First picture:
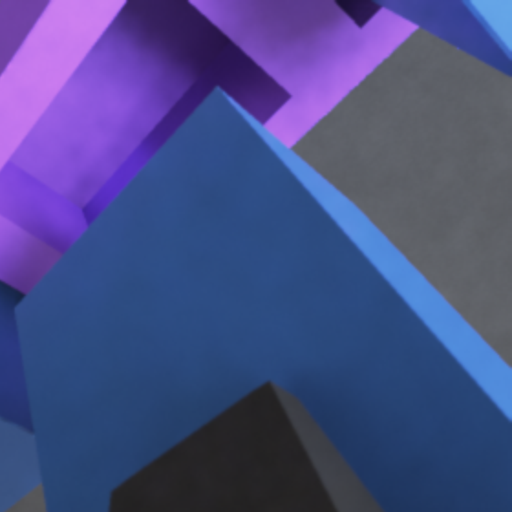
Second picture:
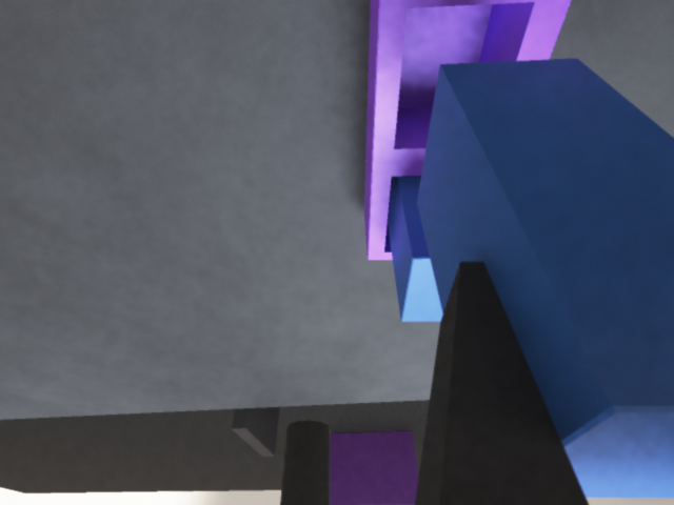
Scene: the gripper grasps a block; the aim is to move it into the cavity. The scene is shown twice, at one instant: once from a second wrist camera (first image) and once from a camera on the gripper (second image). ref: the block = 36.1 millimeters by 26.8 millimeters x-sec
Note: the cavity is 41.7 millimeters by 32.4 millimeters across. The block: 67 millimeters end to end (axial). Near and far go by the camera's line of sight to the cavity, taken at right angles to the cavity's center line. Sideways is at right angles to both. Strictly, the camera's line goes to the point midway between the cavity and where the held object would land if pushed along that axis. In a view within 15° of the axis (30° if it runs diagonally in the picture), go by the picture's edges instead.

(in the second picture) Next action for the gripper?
It's lined up and straight, so guide it straight in.

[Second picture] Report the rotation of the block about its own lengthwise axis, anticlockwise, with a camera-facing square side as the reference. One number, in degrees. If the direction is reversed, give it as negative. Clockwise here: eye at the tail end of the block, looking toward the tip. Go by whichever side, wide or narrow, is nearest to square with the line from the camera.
-35

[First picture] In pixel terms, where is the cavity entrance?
(125,151)

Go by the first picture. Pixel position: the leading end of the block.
(172,259)

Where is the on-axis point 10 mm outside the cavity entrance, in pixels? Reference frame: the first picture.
(138,178)

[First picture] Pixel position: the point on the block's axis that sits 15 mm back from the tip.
(205,326)

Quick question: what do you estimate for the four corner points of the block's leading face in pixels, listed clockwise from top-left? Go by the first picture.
(216,85), (354,205), (142,379), (13,307)

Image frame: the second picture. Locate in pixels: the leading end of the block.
(483,141)

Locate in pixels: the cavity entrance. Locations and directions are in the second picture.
(454,86)

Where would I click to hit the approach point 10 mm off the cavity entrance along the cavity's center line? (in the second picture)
(461,101)

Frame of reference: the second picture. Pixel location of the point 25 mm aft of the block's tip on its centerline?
(520,211)

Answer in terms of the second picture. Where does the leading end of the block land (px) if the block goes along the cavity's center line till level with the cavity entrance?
(453,83)

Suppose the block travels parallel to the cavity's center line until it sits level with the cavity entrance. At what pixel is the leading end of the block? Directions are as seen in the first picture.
(122,157)
